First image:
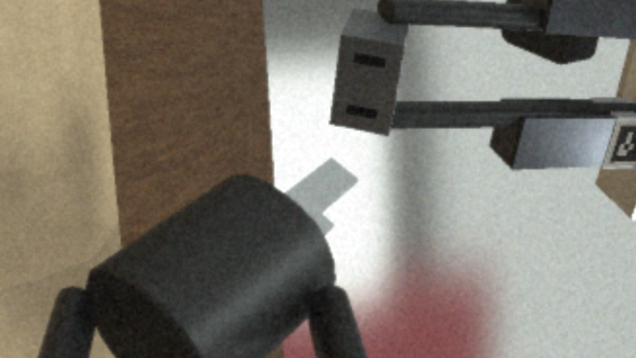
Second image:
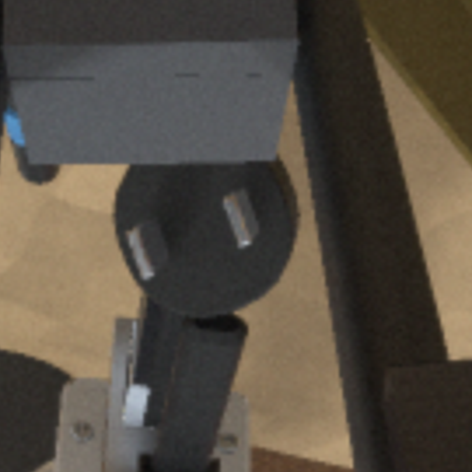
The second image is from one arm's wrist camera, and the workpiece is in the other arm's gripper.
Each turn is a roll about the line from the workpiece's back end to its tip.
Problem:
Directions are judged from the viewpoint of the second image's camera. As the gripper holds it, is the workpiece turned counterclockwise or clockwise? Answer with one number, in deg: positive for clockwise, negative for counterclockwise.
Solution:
-15.2
